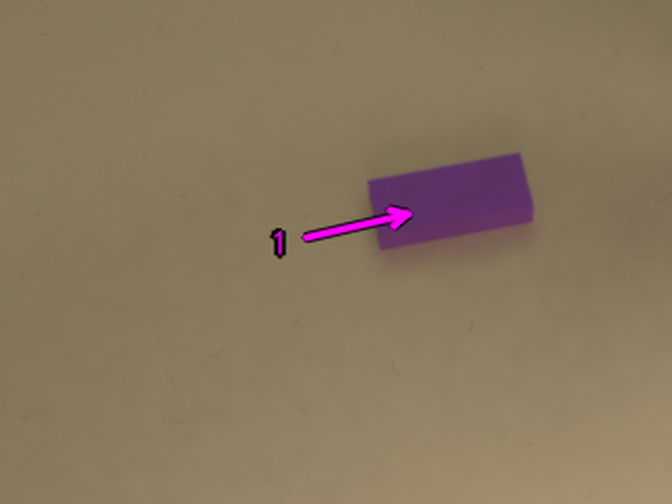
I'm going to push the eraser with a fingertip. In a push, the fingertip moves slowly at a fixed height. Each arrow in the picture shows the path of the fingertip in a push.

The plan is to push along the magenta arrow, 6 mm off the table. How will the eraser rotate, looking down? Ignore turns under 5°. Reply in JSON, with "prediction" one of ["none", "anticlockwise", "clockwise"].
{"prediction": "none"}

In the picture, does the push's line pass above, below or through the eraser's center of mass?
Through it

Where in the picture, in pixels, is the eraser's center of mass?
(450, 201)

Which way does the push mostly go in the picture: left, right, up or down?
right

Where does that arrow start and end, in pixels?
From (306, 237) to (407, 214)
